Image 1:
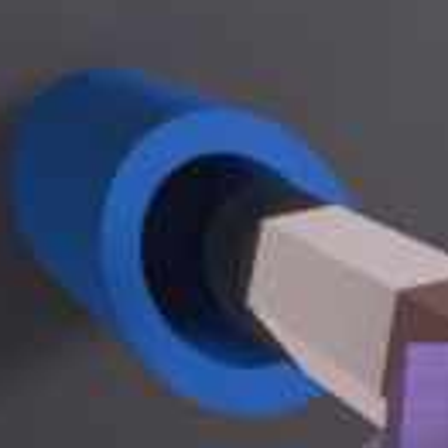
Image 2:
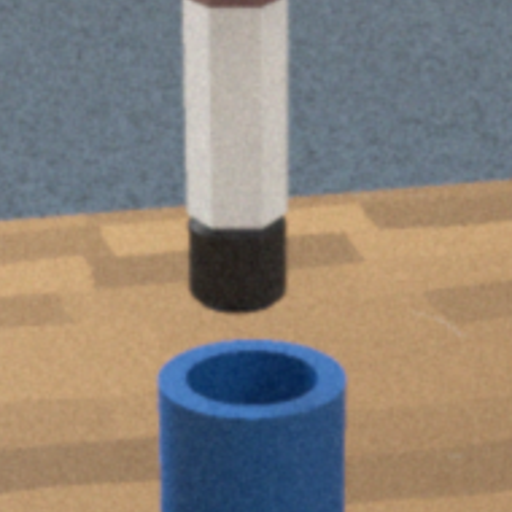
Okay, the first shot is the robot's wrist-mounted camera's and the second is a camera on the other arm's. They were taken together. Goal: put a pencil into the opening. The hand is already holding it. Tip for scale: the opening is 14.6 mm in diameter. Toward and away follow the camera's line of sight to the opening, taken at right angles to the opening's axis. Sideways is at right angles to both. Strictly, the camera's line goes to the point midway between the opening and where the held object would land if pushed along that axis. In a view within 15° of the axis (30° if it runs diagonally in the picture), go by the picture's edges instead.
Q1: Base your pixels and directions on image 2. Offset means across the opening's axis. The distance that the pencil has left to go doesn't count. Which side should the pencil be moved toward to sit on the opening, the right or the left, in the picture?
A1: right
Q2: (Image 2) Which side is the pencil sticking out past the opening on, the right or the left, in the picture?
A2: left
